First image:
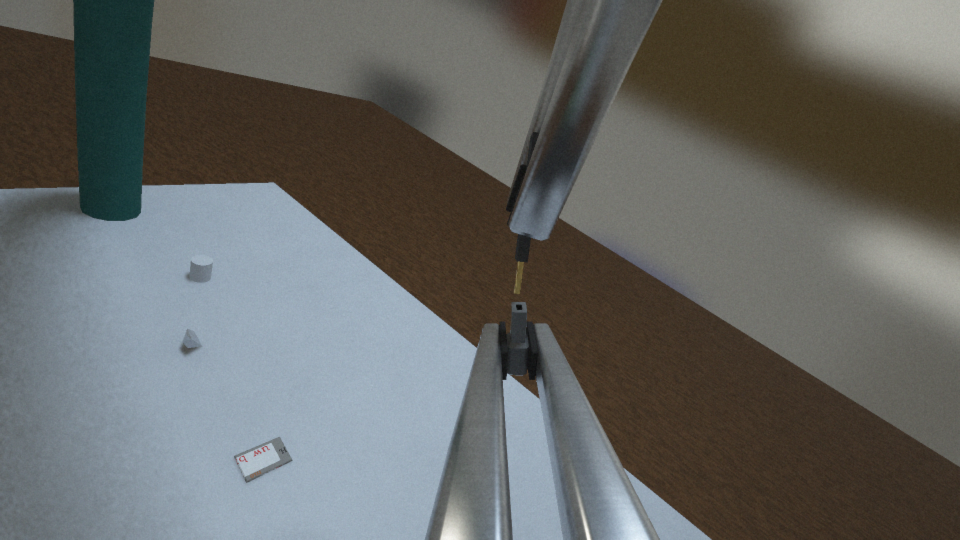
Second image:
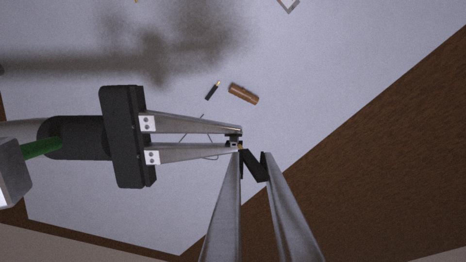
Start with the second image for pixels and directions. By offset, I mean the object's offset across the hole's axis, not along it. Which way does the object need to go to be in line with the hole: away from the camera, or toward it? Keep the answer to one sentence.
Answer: It needs to go away from the camera.

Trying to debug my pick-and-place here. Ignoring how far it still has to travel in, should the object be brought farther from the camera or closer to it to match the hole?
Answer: Farther

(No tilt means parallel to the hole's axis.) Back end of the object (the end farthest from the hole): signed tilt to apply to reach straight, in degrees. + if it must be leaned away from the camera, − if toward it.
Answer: -6°

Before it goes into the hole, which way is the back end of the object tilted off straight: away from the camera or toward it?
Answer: The back end is tilted 6° away from the camera.

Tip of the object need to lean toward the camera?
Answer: No

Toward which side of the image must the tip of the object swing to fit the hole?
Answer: Right

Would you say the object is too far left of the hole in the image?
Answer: No
